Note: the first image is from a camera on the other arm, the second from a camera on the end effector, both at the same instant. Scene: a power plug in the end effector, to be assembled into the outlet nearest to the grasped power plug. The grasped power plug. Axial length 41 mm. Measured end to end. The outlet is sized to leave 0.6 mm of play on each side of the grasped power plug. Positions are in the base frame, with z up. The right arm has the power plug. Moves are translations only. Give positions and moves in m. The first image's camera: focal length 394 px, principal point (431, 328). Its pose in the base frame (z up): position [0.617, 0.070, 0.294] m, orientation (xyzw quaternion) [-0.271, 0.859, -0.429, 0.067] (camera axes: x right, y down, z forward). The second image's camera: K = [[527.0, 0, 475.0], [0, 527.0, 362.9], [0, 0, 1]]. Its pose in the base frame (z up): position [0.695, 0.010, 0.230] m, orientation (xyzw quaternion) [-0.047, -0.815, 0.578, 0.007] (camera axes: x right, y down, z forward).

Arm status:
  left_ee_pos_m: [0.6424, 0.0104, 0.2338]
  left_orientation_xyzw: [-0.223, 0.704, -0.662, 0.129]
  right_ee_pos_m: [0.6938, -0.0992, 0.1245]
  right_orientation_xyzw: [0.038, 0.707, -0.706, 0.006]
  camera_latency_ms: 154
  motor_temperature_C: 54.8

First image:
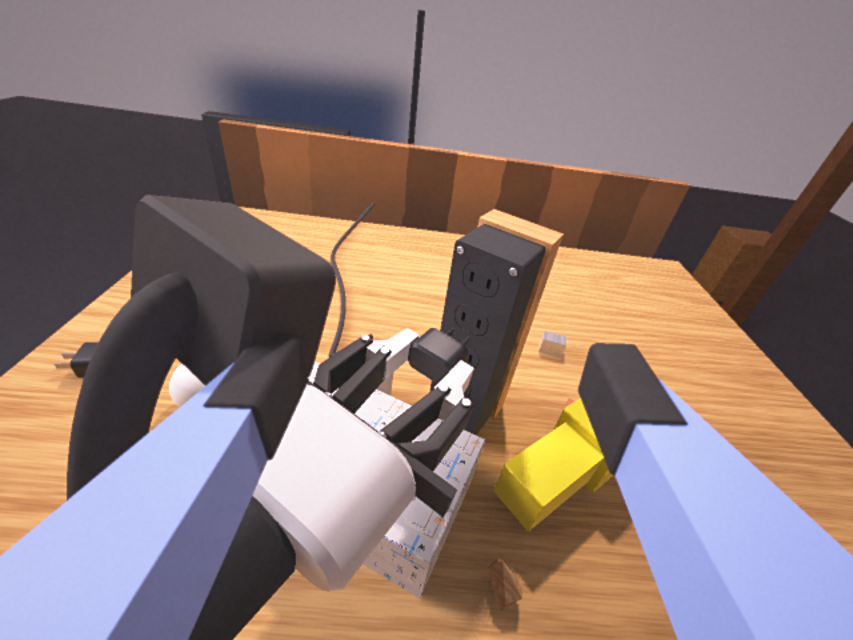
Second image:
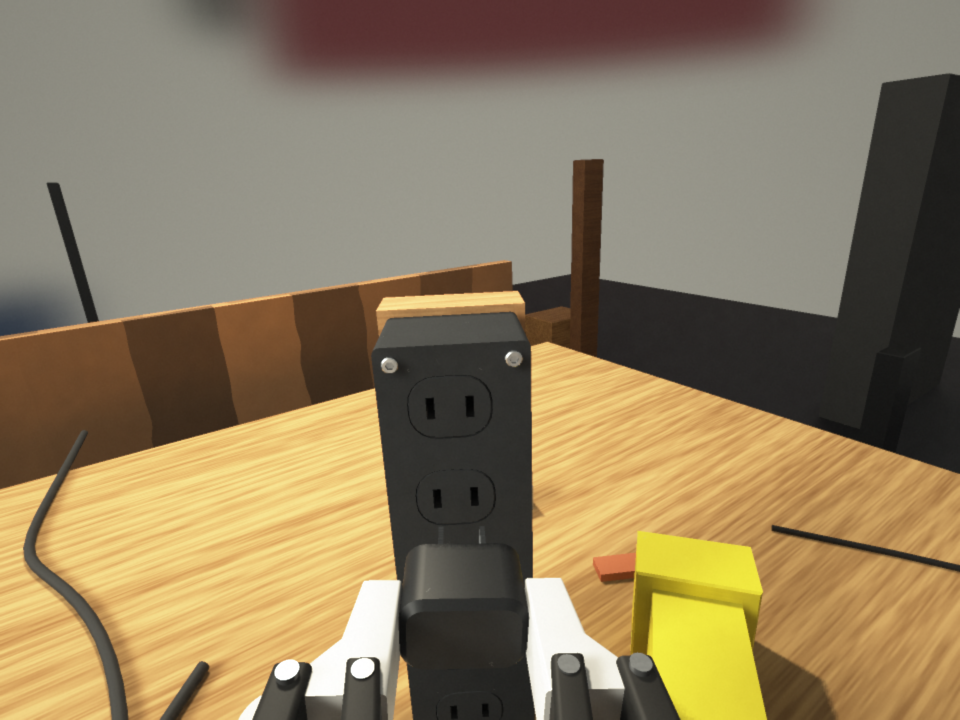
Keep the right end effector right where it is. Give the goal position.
[0.6938, -0.0992, 0.1245]
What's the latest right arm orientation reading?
[0.038, 0.707, -0.706, 0.006]
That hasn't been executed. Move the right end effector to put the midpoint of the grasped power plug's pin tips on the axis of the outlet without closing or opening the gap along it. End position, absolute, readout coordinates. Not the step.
[0.6952, -0.0993, 0.1271]
